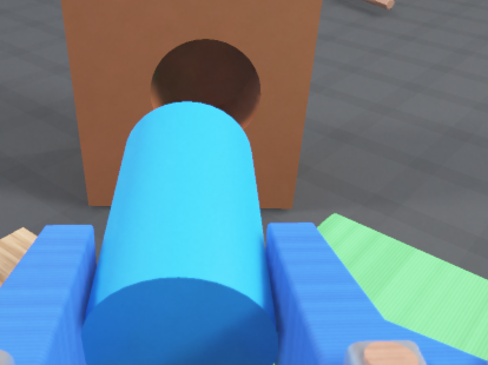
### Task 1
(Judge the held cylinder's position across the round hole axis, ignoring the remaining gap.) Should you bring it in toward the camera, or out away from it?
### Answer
Out away from it

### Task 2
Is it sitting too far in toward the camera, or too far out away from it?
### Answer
Too far in toward the camera

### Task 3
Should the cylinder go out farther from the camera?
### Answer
Yes

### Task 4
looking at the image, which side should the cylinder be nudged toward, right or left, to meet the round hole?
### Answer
right
